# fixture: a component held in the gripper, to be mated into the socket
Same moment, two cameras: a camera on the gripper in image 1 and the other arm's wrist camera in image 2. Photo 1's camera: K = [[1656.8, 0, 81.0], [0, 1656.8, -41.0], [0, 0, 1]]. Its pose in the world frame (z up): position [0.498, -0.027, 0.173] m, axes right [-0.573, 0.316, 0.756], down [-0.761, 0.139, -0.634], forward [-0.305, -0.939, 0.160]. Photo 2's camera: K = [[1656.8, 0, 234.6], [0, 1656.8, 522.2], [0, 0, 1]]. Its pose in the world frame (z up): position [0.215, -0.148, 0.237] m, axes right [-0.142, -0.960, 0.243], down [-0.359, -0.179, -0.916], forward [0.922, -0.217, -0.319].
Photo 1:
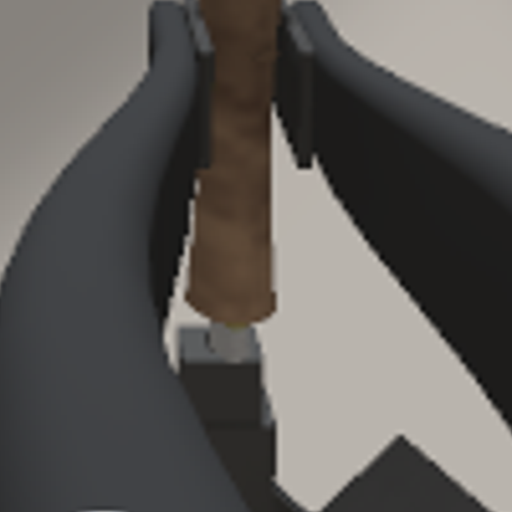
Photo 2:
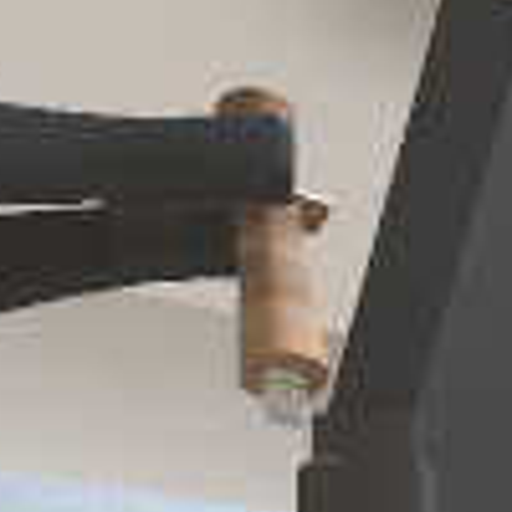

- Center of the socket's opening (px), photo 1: (219, 342)
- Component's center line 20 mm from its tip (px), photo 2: (273, 289)
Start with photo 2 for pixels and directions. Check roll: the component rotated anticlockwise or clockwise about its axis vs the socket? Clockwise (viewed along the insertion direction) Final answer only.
Anticlockwise
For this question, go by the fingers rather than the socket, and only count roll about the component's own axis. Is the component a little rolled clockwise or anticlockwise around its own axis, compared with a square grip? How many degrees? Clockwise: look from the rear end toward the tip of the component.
Can't tell exactly from this view: somewhere between 9 degrees anticlockwise and 39 degrees anticlockwise. A closer look or another angle would help.
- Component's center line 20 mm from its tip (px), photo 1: (233, 190)
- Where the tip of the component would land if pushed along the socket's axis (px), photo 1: (228, 371)
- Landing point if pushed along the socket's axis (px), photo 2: (287, 434)
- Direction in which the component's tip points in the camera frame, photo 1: [0.00, 0.97, 0.25]
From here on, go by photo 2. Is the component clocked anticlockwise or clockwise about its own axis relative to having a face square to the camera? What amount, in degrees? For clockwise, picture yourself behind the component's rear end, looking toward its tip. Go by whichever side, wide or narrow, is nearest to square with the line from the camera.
Hard to tell from this view: probably between 13 degrees anticlockwise and 62 degrees anticlockwise. I'd look again from closer, or from another side.
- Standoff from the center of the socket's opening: 2.1 mm
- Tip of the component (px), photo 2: (287, 420)
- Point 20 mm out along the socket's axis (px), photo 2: (363, 303)
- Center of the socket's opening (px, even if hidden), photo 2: (364, 436)
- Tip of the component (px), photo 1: (228, 354)
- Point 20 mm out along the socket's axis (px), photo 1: (222, 180)
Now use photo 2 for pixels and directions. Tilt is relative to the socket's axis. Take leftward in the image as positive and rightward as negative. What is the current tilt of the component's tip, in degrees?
-6°
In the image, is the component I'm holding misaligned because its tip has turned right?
Yes
